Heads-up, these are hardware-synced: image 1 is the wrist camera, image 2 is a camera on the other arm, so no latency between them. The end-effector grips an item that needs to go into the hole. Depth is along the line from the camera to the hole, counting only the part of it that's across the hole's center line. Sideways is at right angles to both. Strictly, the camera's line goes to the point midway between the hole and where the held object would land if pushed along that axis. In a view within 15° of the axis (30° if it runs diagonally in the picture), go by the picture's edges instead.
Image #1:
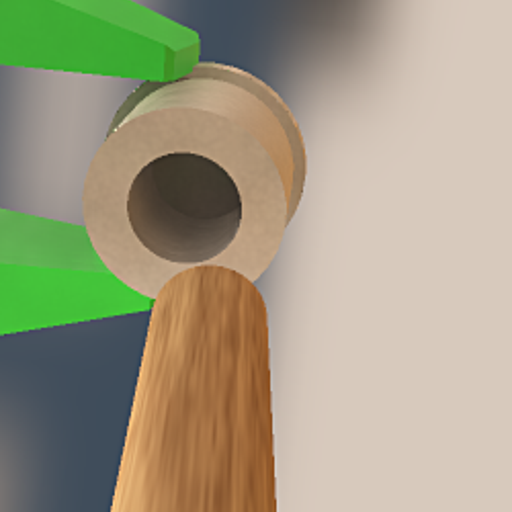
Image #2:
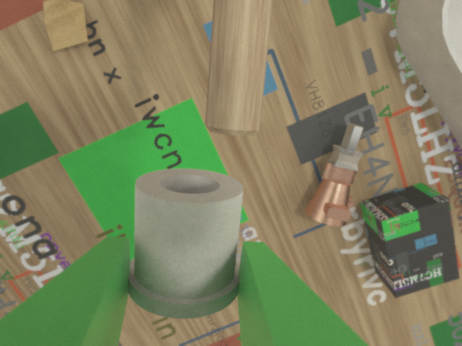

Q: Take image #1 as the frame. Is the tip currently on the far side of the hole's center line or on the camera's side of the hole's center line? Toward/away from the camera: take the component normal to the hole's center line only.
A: far side
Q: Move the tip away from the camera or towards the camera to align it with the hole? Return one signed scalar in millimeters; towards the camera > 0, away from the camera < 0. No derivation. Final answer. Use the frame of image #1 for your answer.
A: +6.9
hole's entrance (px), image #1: (184, 208)
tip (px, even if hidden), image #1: (210, 315)
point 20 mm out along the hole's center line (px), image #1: (159, 260)
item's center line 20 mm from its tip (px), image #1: (204, 390)
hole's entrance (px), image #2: (190, 183)
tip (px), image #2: (231, 133)
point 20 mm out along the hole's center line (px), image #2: (196, 88)
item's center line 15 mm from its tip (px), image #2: (237, 62)
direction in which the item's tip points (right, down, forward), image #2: [-0.08, 0.98, 0.20]
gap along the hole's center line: 10.7 mm
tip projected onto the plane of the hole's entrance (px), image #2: (227, 179)
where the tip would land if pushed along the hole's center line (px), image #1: (219, 284)
